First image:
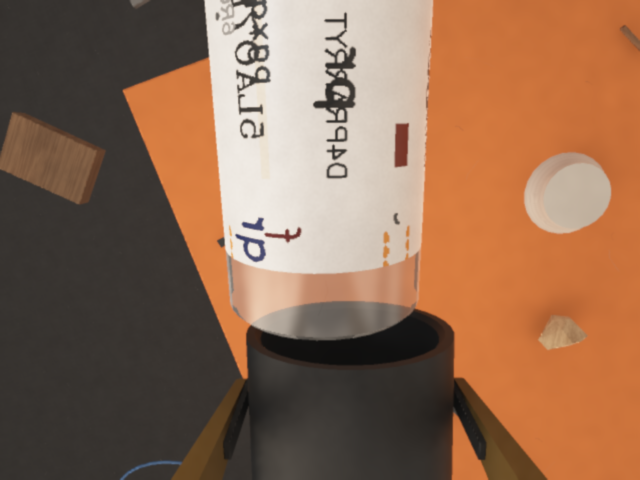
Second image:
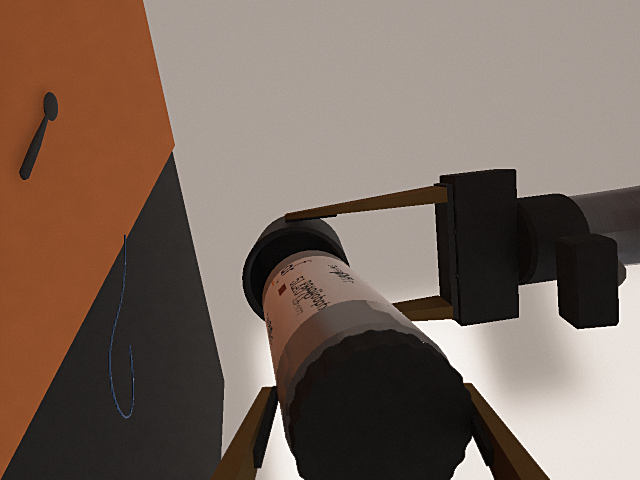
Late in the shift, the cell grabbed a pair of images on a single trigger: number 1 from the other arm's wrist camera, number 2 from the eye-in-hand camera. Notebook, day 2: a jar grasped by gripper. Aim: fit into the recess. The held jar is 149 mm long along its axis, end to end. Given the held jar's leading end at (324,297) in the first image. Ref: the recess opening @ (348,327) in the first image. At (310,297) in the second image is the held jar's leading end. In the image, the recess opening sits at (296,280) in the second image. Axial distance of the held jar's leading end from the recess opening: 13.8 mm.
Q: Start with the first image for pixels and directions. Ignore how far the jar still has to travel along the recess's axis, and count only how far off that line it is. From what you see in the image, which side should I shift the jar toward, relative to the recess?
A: The right
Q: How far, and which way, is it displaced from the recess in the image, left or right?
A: 8.6 mm left
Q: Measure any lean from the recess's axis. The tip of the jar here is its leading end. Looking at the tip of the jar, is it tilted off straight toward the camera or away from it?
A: Away
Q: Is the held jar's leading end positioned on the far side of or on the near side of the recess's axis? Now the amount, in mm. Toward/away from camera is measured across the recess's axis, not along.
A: 8.6 mm to the near side
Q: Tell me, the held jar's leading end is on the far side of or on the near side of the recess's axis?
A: Near side
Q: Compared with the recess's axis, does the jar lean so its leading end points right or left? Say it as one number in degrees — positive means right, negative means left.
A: 0
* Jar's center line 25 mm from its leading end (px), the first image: (322,227)
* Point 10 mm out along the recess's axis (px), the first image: (348,300)
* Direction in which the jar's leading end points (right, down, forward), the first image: [0.02, 0.96, 0.28]
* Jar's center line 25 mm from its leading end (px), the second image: (317,309)
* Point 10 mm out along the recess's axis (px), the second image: (296,284)
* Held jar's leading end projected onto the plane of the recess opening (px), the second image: (310,290)
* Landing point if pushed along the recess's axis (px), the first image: (324,335)
